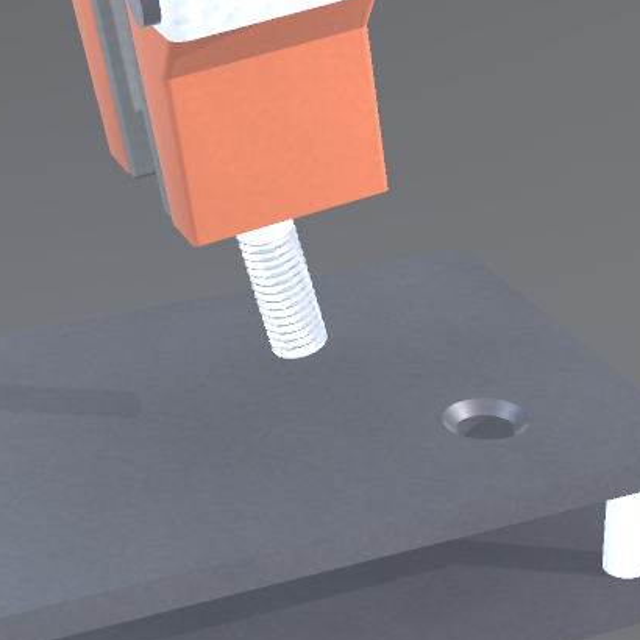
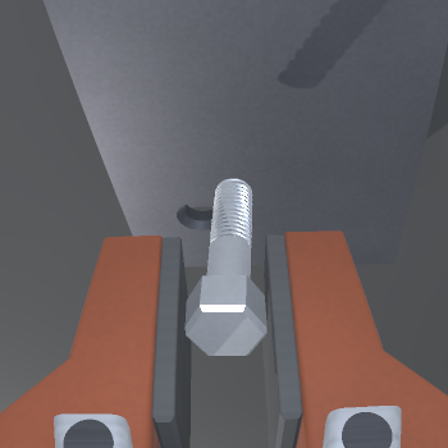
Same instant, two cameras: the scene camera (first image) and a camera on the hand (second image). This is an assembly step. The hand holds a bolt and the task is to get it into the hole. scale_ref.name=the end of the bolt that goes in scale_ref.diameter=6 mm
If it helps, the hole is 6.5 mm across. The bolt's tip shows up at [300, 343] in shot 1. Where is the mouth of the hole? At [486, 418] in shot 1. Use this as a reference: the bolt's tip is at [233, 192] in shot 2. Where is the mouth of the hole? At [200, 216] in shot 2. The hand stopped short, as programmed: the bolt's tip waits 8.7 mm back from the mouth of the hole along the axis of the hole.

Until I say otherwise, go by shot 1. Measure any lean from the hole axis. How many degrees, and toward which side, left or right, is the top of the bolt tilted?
14 degrees, left
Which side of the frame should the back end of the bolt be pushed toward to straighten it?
Right
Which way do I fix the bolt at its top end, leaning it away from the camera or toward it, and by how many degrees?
Away from the camera, 6°
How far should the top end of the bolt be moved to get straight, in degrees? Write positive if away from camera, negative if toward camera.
+6°
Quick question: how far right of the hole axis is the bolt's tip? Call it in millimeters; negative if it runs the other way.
-19.4
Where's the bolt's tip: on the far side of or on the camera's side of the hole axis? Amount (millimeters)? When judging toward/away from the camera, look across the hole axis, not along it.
camera's side, 0.5 mm
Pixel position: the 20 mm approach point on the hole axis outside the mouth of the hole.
[492, 244]
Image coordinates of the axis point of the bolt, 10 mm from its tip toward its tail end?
[275, 261]
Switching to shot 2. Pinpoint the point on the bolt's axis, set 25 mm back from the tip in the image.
[226, 310]
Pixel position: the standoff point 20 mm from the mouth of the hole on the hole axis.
[193, 309]
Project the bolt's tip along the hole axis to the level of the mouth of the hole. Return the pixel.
[235, 152]
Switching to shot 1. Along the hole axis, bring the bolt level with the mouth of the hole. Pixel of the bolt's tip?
[301, 418]
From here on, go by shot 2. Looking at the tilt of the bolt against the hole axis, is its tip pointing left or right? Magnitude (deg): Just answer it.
right, 1°
